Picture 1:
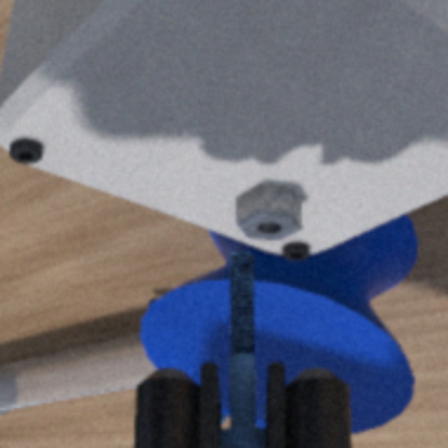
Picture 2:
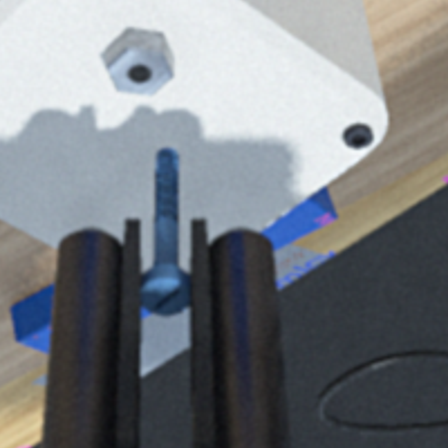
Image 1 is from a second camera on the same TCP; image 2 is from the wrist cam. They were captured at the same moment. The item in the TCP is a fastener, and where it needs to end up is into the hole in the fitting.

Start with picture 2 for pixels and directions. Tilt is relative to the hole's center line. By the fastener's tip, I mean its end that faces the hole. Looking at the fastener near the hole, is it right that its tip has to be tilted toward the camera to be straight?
Yes
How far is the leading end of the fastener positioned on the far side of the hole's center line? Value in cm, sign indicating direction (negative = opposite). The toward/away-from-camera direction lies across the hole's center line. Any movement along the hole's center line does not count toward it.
0.7
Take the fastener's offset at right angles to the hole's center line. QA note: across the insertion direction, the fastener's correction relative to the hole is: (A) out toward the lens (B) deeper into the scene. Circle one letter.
A
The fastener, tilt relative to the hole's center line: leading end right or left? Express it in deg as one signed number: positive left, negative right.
0
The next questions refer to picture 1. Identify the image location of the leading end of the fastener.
[242, 255]
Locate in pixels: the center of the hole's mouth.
[269, 228]
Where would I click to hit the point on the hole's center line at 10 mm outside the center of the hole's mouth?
[270, 297]
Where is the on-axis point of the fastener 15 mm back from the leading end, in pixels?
[242, 377]
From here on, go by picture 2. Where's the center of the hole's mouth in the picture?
[139, 74]
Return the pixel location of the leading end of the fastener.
[167, 155]
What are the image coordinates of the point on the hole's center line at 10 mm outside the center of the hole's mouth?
[137, 130]
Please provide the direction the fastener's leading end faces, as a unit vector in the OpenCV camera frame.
[0.01, -0.53, 0.85]
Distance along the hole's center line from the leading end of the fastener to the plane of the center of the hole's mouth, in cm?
0.7 cm
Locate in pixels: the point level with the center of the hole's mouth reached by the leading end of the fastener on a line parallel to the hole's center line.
[167, 114]
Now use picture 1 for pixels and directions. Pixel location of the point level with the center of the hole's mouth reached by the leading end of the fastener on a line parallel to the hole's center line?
[242, 202]
